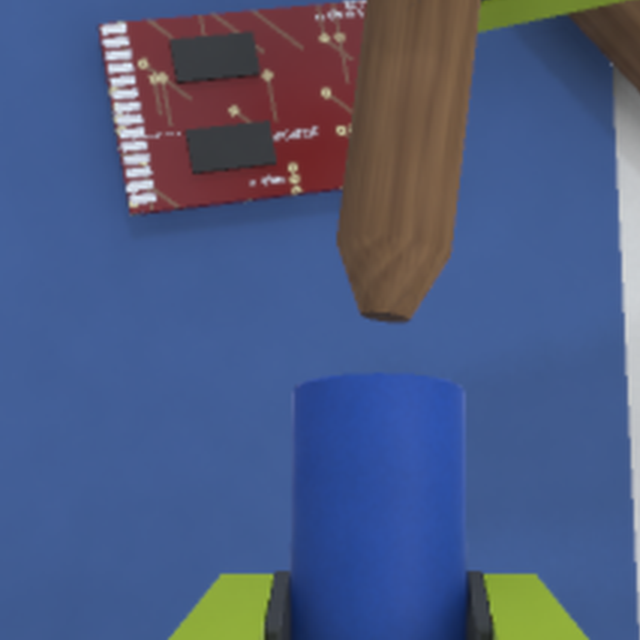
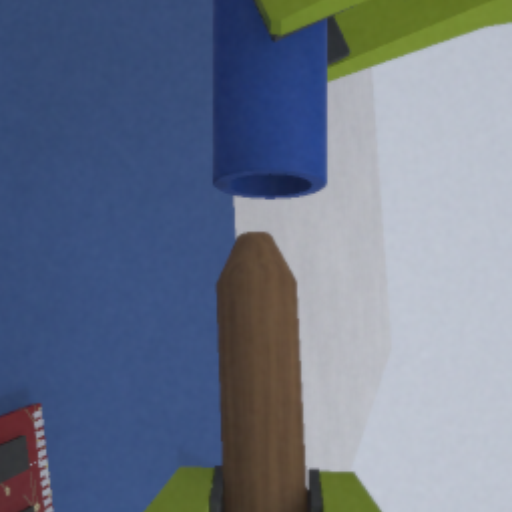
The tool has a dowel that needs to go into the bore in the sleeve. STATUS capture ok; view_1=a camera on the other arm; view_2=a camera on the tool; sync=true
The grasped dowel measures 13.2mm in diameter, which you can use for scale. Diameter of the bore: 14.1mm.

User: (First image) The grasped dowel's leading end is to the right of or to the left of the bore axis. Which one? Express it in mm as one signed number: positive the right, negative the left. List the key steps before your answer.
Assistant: Leading end at (385, 317), bore at (378, 389)
Gap along the axis ≈ 8.8 mm
Pushed straight in, it lands at (385, 393)
Its miss has a component of 6.6 px to the right
Scale that way ≈ 8.96 px/mm
Offset = 6.6 / 8.96 = 0.7 mm
=> 0.7

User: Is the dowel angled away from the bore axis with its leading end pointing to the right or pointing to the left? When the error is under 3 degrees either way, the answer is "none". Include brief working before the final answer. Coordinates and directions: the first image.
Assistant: Leading end at (385, 317)
30 mm back along its center line: (416, 64)
If it were straight, that would be at (384, 67)
The difference has a component of 31.0 px to the right
At about 8.59 px/mm, that's 31.0 / 8.59 = 3.6 mm
Its rear end leans asin(3.6 / 30) = 7° that way, so its leading end points to the left
=> Left

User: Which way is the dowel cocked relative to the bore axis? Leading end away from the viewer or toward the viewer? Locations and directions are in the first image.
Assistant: Away

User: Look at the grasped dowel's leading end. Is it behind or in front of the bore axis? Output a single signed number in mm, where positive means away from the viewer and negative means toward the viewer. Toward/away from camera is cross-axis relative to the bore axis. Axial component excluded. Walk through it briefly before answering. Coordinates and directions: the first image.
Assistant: The first image: leading end at (385, 317), bore at (378, 389)
The second image: leading end at (254, 237), bore at (269, 185)
Let g be the gap along the axis, d the offset away from the first image's camera, and s the offset to the right in the first image
s ≈ 0.7 mm
In the first image it looks 8.2 mm out along the axis: 0.98 g - 0.18 d = 8.2
In the second image it looks -2.5 mm across the axis (right is positive): -1.0 d + 0.01 s = -2.5
Solving: g = 8.8 mm, d = 2.5 mm
=> 2.5

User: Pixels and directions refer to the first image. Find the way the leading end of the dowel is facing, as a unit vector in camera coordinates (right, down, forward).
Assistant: [-0.12, 0.99, -0.12]

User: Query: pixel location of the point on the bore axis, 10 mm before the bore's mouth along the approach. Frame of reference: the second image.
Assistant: (269, 245)

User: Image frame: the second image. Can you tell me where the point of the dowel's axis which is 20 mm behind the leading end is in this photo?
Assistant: (259, 356)

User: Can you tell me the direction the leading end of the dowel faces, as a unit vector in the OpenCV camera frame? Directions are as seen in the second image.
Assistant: [-0.04, -0.99, 0.16]

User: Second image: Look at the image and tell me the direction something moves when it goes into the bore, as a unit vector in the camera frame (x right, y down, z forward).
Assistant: [0.00, -1.00, 0.04]

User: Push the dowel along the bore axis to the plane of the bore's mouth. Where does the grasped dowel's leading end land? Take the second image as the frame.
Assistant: (254, 184)
